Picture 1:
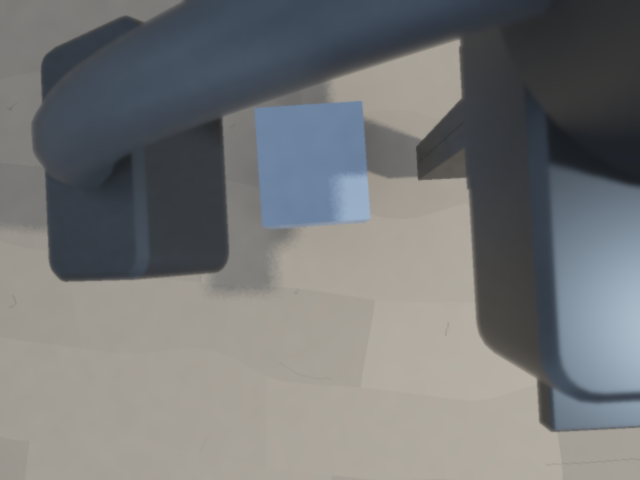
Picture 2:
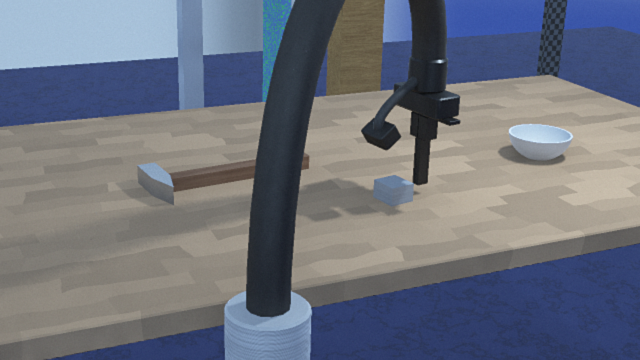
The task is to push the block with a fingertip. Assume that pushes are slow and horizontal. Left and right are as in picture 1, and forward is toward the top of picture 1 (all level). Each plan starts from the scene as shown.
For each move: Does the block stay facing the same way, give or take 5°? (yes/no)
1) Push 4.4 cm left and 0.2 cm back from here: yes
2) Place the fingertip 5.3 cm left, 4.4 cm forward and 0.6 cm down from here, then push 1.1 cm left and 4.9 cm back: no
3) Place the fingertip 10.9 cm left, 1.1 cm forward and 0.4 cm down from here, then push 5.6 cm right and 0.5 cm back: no
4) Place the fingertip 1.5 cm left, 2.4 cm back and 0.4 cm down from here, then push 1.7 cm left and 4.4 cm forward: no
